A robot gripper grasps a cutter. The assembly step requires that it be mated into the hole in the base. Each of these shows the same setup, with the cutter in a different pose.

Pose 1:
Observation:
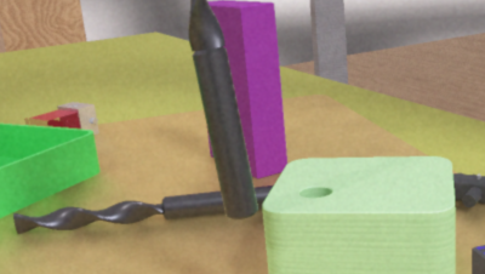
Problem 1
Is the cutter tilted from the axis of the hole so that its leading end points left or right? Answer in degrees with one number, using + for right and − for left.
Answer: 5
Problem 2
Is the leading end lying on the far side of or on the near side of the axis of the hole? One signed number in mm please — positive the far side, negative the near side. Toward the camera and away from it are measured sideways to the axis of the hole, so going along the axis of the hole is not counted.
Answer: -17.8
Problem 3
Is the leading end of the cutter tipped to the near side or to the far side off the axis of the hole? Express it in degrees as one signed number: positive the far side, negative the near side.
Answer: -5
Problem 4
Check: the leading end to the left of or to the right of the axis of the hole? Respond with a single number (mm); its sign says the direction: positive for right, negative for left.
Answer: -24.3
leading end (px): (242, 215)
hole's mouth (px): (315, 191)
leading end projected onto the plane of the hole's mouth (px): (243, 217)

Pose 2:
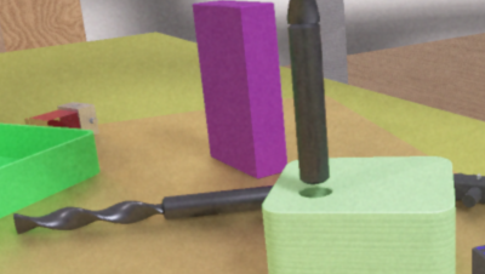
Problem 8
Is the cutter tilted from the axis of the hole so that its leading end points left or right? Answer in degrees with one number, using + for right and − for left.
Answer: 0
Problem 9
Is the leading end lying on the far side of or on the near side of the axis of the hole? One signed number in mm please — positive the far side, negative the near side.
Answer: 0.0
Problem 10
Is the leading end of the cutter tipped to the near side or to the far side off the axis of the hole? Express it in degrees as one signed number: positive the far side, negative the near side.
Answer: 0
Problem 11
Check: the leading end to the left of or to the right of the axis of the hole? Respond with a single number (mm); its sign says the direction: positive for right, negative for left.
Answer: 0.0
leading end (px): (314, 180)
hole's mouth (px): (315, 191)
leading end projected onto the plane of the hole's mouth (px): (315, 191)

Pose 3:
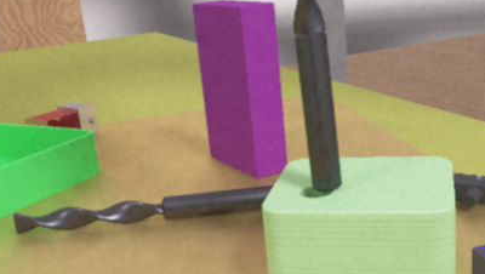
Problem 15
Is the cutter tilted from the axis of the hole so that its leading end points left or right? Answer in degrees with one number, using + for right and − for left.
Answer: 3
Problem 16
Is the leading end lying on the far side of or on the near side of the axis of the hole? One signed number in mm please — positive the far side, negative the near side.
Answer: 1.7
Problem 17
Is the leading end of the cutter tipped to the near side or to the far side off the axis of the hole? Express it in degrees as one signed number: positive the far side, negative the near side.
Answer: -3
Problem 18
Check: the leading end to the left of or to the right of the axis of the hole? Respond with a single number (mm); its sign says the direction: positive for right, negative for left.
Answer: 4.1
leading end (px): (327, 188)
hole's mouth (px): (315, 191)
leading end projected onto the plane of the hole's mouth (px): (327, 189)

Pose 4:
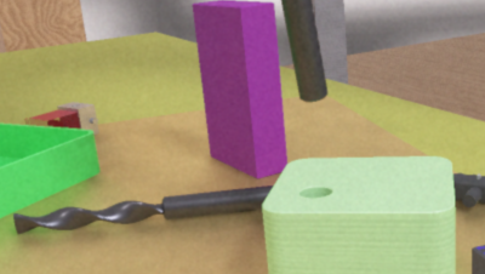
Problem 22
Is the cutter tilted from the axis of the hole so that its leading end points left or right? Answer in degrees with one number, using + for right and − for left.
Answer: 6
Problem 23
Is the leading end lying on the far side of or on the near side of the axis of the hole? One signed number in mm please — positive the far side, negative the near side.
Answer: 23.7
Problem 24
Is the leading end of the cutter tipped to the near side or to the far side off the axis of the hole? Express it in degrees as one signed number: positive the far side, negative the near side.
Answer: 5
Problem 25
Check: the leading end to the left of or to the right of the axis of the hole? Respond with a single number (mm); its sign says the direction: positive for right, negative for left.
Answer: 1.8
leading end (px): (314, 98)
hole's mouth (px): (315, 191)
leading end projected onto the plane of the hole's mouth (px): (319, 169)
